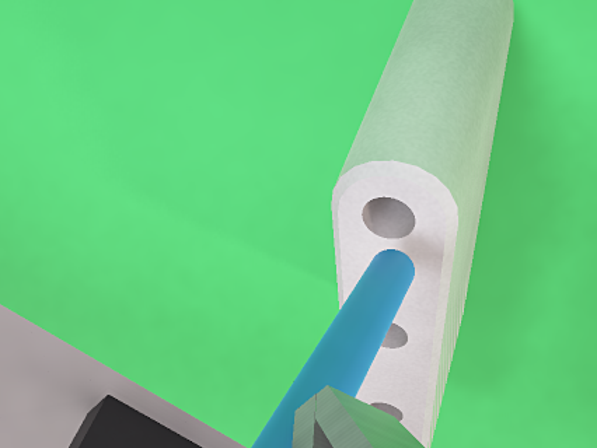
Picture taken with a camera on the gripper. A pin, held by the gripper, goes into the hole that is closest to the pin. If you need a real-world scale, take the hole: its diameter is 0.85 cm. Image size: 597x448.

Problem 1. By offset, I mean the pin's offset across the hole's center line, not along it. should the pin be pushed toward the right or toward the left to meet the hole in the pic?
toward the left

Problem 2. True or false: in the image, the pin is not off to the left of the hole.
True

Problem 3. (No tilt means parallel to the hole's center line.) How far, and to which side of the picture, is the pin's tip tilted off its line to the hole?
5.6° to the right

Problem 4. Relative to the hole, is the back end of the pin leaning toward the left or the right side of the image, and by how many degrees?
Toward the left side, 5.6 degrees

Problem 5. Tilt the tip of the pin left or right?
Left

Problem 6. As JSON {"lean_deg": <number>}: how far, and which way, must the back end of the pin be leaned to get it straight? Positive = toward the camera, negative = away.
{"lean_deg": -22.1}

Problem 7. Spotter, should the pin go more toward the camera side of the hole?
Yes

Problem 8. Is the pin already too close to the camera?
No
